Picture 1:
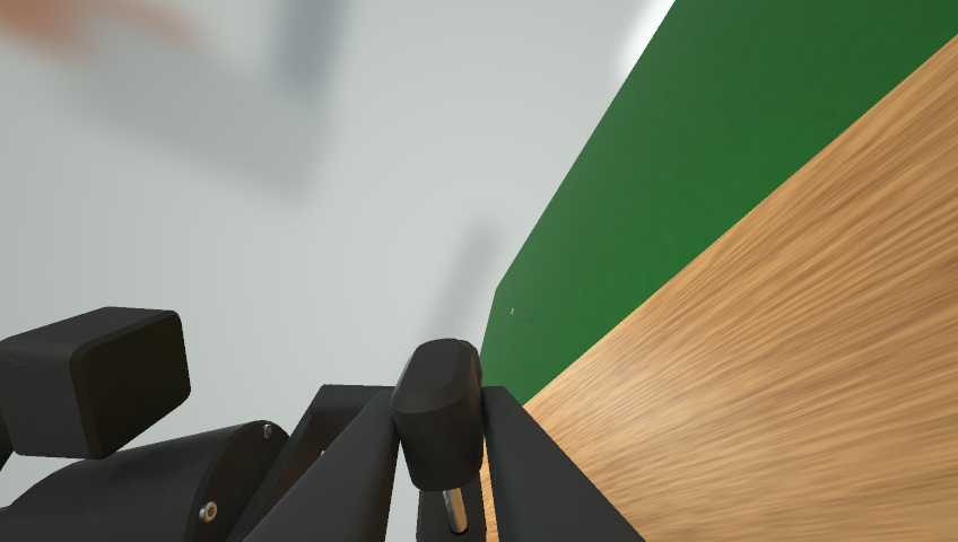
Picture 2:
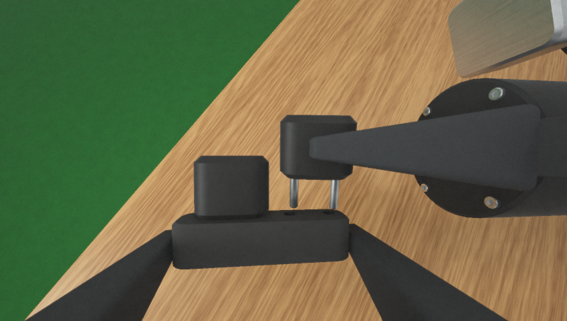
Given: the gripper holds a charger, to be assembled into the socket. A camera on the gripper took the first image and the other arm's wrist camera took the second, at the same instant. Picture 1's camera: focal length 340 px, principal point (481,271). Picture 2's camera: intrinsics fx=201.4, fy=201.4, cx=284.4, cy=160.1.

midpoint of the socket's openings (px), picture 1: (458,494)
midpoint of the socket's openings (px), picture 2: (309,213)
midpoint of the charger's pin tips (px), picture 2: (313,207)
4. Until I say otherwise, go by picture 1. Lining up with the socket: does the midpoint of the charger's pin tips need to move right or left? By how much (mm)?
left, 1.3 mm
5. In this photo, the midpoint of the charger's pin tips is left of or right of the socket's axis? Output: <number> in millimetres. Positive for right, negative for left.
1.3
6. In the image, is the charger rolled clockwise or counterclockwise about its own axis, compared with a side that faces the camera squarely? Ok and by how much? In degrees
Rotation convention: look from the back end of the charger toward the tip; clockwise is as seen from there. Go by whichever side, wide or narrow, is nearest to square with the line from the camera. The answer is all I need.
clockwise, 15°
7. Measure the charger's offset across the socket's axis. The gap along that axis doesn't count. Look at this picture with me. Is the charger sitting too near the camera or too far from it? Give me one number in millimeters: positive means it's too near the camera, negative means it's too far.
+2.1 mm
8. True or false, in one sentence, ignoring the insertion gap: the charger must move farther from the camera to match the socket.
True, it must move farther from the camera.
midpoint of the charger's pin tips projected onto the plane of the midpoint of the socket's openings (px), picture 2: (313,212)
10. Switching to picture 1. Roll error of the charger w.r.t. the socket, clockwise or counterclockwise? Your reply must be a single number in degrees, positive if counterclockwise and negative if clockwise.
-8
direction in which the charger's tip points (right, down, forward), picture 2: [-0.01, 0.97, 0.24]
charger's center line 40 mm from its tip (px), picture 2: (317,122)
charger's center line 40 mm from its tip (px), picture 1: (435,373)
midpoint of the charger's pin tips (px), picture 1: (462,494)
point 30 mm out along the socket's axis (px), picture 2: (309,149)
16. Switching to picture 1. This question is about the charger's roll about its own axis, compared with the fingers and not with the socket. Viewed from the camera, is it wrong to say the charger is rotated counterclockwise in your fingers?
Yes
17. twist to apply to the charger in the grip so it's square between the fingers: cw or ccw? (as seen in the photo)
ccw
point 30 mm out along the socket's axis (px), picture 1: (459,406)
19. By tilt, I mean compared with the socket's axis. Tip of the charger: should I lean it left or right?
Left.
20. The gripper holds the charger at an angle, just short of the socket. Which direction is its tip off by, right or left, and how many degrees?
Right, 11 degrees
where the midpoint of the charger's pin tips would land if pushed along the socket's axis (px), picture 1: (462,500)
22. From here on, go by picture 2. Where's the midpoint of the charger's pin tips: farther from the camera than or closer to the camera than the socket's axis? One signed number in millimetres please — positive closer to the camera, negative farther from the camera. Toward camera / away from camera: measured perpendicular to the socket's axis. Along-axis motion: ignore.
-1.6
